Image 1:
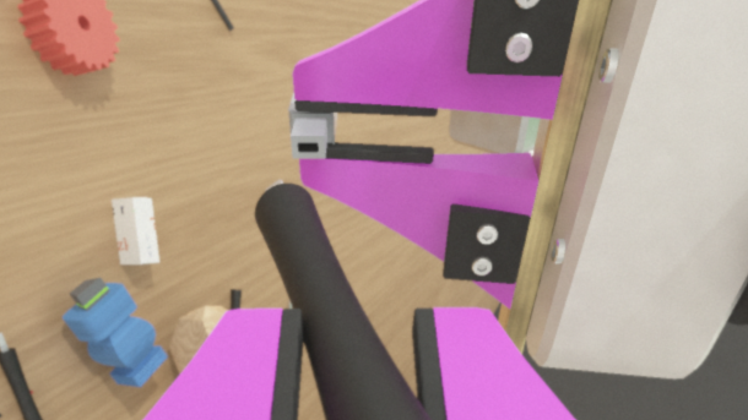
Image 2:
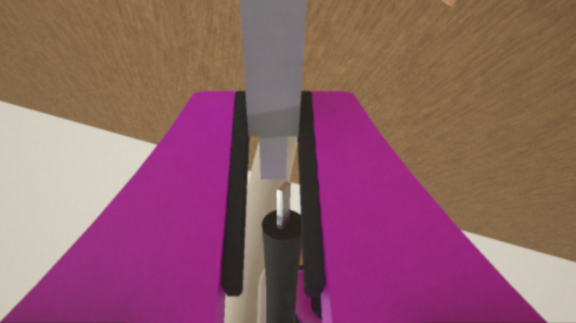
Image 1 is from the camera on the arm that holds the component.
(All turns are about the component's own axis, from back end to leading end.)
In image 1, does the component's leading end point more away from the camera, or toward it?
Away

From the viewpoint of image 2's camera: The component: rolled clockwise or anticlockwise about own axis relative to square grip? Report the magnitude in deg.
30° clockwise

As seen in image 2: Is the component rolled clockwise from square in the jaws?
Yes
